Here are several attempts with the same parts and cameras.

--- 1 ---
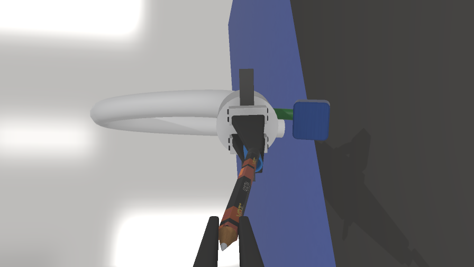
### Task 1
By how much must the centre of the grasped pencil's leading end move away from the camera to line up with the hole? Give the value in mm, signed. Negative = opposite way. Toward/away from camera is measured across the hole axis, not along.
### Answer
9
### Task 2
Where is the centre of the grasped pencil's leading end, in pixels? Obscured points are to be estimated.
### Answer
[253, 153]
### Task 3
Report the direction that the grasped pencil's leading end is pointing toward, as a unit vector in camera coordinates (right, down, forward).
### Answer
[0.14, -0.23, 0.96]

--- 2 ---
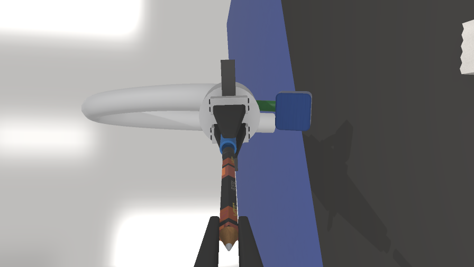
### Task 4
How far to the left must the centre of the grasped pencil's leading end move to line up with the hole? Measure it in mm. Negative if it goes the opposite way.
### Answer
0
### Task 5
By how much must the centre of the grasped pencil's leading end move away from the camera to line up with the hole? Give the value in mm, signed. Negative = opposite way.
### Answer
0
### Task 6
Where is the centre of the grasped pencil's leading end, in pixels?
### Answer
[228, 152]
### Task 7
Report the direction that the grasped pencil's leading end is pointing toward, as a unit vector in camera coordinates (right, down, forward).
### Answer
[-0.03, -0.24, 0.97]

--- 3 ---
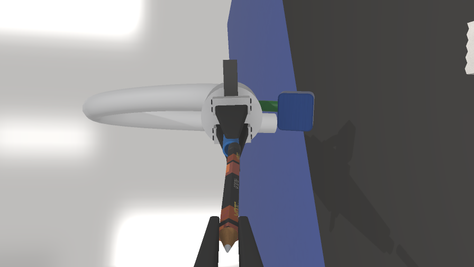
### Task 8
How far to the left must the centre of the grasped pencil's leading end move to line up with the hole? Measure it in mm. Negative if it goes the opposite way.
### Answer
3
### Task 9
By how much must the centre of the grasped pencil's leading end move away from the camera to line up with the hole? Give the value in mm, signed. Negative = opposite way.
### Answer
3
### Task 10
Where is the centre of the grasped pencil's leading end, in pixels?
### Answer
[234, 147]
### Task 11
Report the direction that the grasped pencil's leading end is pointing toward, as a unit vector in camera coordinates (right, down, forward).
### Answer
[0.01, -0.27, 0.96]

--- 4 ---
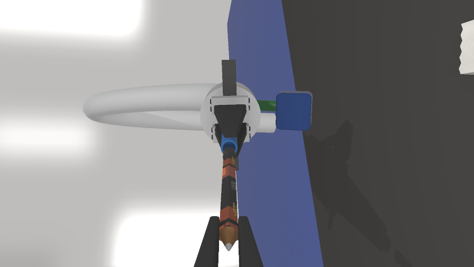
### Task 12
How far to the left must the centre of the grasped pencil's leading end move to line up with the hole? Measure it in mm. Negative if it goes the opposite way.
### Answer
0
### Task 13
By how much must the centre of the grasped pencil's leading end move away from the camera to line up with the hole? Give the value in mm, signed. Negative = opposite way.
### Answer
0
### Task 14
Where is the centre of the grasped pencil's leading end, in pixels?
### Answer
[229, 152]
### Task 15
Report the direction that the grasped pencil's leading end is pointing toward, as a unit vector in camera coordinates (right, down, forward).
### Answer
[-0.02, -0.23, 0.97]

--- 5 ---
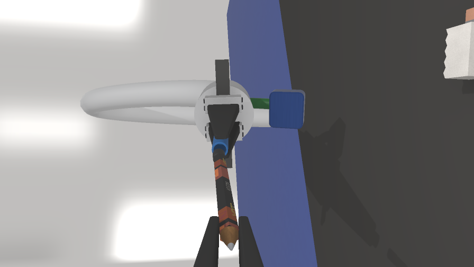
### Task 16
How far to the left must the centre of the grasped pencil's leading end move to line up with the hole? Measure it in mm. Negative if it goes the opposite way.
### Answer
-1
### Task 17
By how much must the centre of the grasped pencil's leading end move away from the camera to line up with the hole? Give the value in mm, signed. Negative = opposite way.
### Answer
3
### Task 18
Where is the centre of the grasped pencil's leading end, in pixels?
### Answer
[218, 154]
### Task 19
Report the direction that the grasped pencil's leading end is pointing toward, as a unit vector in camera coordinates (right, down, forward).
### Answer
[-0.09, -0.22, 0.97]

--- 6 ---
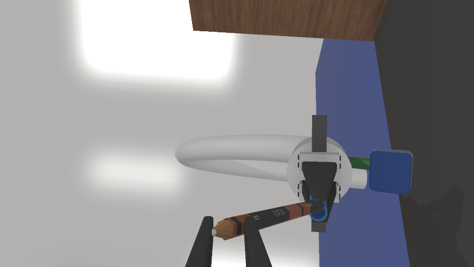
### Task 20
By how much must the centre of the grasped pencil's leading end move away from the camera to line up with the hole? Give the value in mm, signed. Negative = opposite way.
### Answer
7
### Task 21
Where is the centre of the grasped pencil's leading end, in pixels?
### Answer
[318, 205]
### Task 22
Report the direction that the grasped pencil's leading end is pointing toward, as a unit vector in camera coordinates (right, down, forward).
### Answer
[0.52, 0.09, 0.85]

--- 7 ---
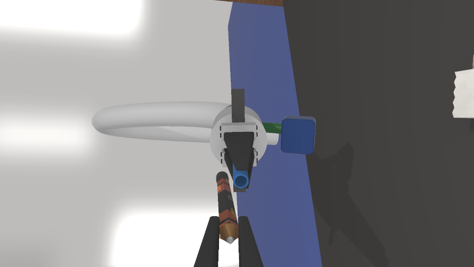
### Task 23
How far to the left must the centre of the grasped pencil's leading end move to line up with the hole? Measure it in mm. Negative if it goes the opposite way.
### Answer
-14
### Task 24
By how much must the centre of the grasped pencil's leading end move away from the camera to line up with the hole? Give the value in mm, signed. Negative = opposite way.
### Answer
15
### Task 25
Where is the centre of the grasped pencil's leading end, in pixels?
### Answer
[222, 177]
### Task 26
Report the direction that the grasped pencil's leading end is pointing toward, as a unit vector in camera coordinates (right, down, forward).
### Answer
[-0.07, -0.07, 1.00]

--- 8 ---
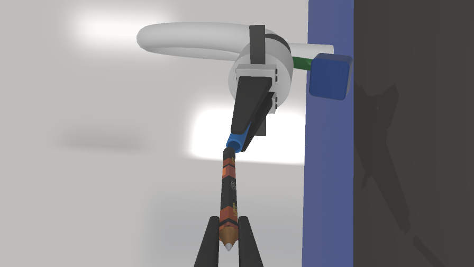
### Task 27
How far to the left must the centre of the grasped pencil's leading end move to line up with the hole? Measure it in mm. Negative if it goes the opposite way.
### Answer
-2
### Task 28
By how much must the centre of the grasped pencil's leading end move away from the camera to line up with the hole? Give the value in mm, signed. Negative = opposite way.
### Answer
3
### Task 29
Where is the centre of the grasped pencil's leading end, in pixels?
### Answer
[229, 152]
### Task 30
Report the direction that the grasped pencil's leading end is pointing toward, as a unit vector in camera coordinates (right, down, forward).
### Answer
[-0.02, -0.23, 0.97]
